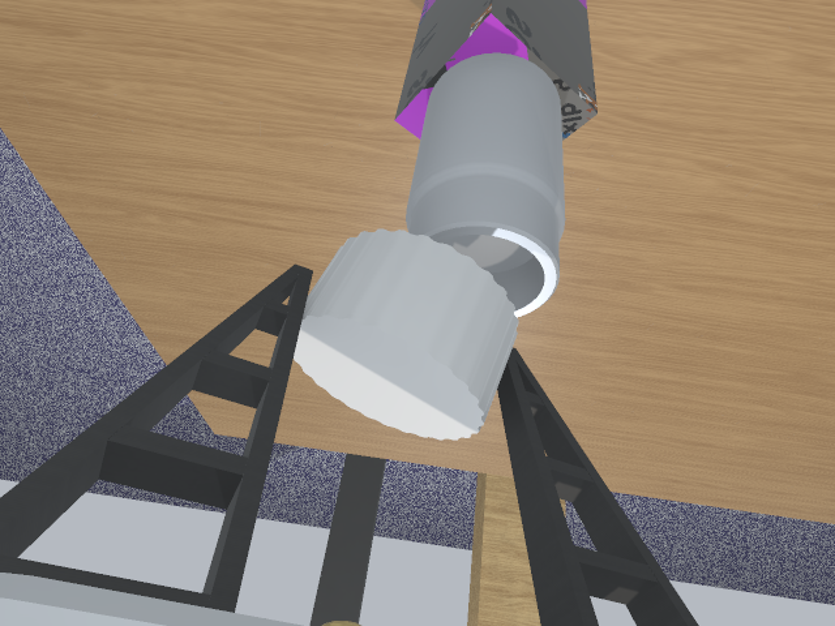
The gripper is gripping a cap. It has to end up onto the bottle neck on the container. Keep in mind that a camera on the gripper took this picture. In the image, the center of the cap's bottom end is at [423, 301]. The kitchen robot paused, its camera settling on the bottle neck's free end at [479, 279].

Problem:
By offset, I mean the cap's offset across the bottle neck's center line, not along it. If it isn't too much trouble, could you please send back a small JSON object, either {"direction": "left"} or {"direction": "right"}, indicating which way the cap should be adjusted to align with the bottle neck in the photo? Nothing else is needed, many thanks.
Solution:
{"direction": "right"}

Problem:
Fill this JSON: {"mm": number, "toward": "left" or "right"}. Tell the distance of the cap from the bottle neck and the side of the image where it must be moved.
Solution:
{"mm": 13, "toward": "right"}

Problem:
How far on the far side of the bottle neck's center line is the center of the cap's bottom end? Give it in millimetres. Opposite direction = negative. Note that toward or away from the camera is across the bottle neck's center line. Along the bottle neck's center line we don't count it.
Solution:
-6

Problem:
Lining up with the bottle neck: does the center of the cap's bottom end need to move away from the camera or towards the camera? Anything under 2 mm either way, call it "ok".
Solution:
away

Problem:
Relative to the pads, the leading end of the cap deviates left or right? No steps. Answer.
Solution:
right

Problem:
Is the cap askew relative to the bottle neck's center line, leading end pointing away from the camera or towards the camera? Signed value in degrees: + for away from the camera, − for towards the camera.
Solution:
-1

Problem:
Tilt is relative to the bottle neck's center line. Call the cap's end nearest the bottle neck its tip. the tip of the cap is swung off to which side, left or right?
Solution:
right

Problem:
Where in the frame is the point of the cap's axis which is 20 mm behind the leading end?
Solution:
[388, 369]

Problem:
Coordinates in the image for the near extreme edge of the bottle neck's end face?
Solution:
[488, 226]

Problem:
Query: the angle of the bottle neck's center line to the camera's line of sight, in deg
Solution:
51°

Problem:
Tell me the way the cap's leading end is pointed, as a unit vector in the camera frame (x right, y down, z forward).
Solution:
[0.39, -0.76, 0.51]

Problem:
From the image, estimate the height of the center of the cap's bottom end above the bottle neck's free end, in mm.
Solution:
14 mm

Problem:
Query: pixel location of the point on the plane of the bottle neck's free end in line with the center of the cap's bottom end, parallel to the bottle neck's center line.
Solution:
[430, 259]
